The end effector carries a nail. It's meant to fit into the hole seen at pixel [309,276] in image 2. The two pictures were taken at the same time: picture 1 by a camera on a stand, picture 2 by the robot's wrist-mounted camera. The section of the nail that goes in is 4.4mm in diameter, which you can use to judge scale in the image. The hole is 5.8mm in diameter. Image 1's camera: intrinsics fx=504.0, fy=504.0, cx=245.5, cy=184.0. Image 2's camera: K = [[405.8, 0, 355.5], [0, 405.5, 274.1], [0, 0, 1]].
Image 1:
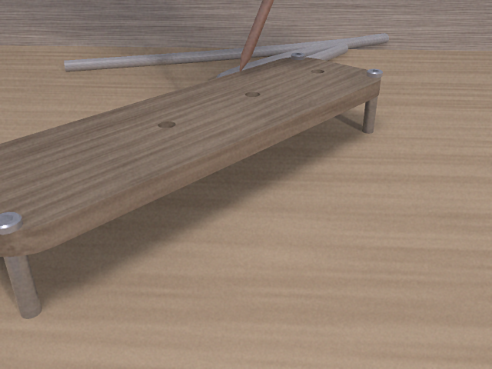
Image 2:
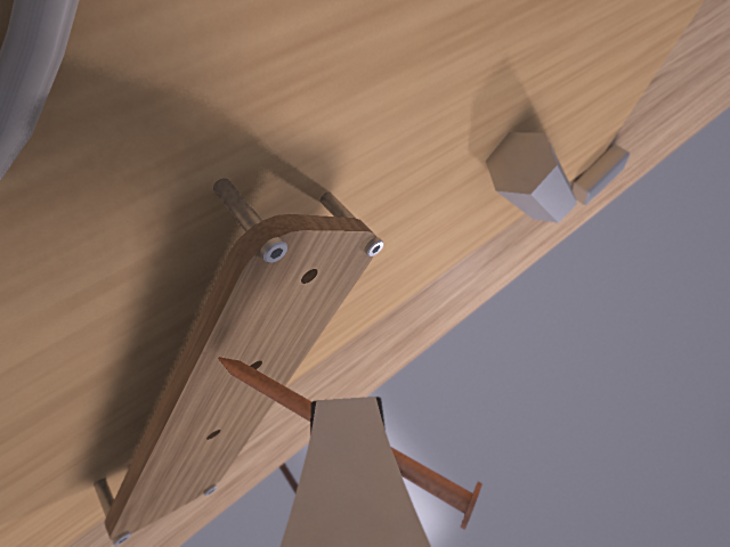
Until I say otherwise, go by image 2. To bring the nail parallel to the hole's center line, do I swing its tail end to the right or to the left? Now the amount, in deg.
Left, 23 degrees
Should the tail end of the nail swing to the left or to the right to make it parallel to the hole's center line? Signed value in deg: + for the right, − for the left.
-23
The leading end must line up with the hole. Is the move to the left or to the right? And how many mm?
Right, 33.6 mm
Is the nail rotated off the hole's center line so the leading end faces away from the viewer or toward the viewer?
Away
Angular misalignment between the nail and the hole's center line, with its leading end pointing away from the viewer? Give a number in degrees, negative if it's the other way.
8
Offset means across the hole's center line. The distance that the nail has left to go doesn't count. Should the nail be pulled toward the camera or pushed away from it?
pulled
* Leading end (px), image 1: [239, 71]
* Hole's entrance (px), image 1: [317, 71]
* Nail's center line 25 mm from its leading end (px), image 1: [263, 13]
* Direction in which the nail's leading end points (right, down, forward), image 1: [-0.38, 0.87, 0.32]
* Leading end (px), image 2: [218, 358]
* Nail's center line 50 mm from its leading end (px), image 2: [374, 448]
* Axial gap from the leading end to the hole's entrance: 1.9 mm
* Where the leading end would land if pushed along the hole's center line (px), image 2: [215, 352]
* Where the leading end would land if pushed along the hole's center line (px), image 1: [240, 75]
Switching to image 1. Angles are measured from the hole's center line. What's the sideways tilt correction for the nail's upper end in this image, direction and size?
Left, 22°
